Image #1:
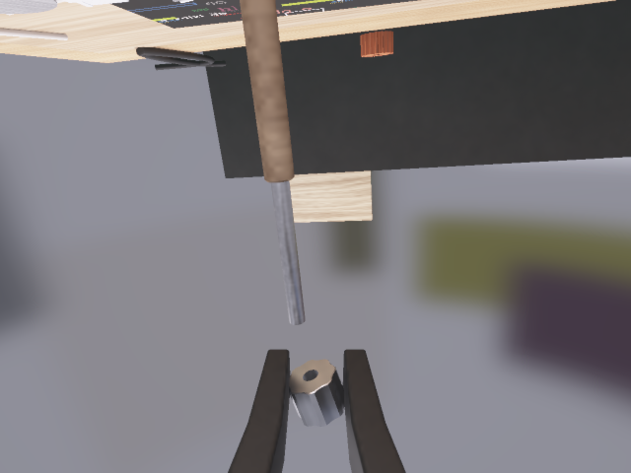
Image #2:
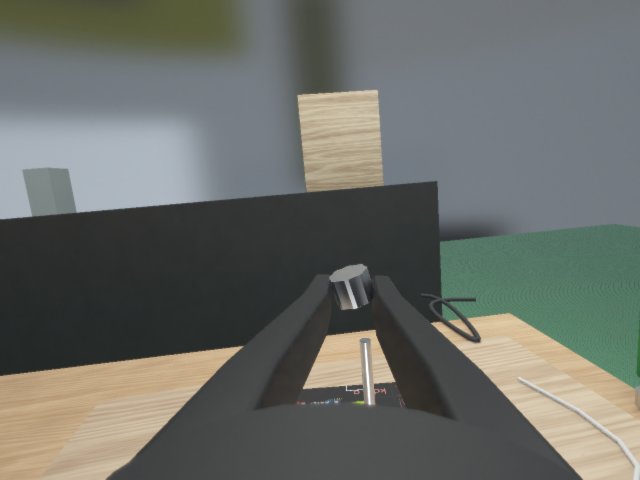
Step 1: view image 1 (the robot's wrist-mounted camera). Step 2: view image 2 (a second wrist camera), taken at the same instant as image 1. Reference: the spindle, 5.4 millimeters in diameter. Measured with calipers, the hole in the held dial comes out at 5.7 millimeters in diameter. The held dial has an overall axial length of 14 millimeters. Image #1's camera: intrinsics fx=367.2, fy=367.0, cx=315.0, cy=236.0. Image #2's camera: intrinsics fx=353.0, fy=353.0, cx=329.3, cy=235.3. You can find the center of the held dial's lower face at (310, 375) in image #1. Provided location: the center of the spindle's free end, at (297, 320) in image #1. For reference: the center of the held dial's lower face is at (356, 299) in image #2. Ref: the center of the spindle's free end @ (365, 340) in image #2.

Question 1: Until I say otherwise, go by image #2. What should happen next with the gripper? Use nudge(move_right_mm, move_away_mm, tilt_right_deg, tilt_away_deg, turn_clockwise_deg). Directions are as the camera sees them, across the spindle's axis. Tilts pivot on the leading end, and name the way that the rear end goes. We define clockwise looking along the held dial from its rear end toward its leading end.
nudge(2.5, 2.4, 13, 5, 0)
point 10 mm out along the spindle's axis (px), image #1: (300, 345)
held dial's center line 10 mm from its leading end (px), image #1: (319, 398)
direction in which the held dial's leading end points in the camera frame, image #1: [-0.31, -0.91, -0.26]
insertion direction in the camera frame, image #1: [-0.09, -0.93, -0.36]
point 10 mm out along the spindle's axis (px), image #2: (363, 320)
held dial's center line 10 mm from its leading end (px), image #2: (349, 280)
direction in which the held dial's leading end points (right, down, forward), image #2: [0.32, 0.92, 0.21]
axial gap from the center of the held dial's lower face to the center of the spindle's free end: 21 mm
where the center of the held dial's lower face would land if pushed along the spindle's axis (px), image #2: (359, 342)
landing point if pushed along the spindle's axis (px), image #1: (304, 324)

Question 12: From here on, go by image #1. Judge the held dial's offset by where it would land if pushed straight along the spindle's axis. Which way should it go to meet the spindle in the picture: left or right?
Left

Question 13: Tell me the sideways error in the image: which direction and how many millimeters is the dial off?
Right, 2 mm
